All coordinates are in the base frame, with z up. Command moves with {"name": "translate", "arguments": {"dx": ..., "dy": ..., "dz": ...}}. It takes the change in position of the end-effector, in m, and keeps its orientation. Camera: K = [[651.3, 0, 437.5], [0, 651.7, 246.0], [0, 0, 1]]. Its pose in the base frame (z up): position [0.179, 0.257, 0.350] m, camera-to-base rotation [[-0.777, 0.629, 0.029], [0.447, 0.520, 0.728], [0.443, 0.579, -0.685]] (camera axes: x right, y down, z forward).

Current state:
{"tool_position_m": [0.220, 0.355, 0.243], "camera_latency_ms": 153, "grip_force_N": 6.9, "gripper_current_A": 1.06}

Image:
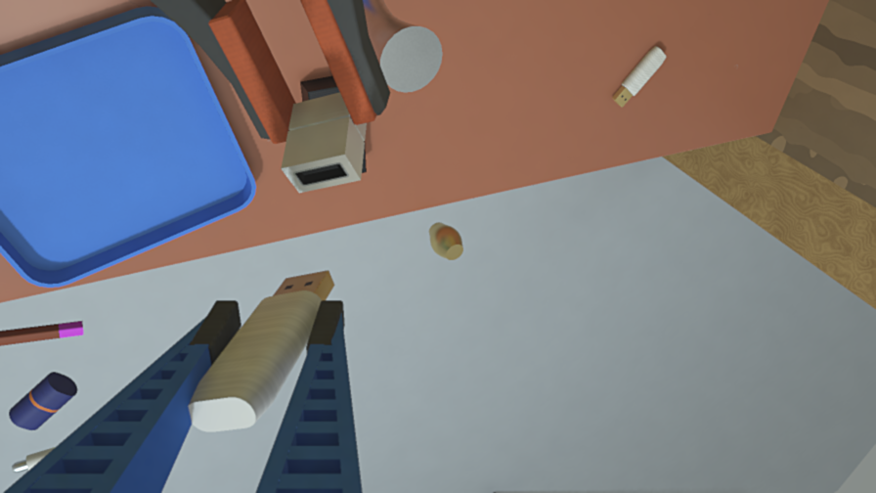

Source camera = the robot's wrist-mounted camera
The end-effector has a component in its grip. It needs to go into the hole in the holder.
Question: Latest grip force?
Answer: 6.9 N

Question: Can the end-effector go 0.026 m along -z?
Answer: {"name": "translate", "arguments": {"dx": 0.000, "dy": 0.000, "dz": -0.026}}

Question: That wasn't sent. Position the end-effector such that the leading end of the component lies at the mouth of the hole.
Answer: {"name": "translate", "arguments": {"dx": -0.018, "dy": -0.010, "dz": -0.017}}
